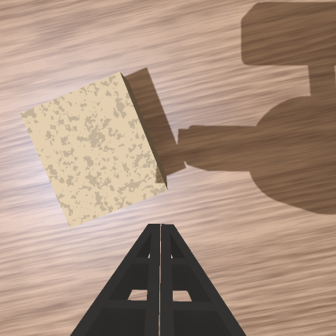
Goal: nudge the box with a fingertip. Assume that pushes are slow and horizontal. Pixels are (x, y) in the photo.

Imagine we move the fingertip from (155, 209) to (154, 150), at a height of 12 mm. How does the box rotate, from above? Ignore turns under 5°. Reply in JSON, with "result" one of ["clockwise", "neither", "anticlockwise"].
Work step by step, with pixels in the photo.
In the photo, it goes mostly up.
The center of mass is at (102, 148). Projected to the push's height, it's at (106, 146).
The push's line passes right of the center of mass.
Pushing up, right of the center of mass, turns it counterclockwise.
Answer: {"result": "anticlockwise"}
